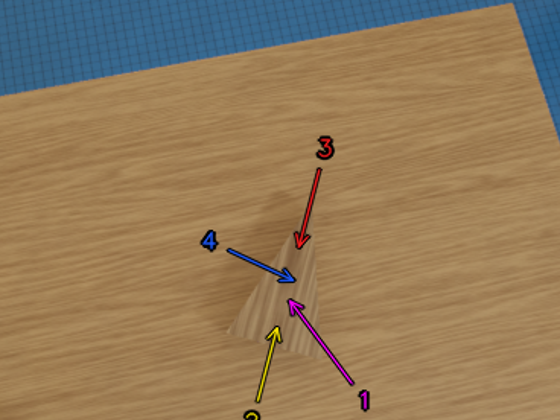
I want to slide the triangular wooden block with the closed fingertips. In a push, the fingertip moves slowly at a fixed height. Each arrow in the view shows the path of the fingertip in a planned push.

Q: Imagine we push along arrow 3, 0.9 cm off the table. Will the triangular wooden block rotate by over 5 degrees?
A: No.
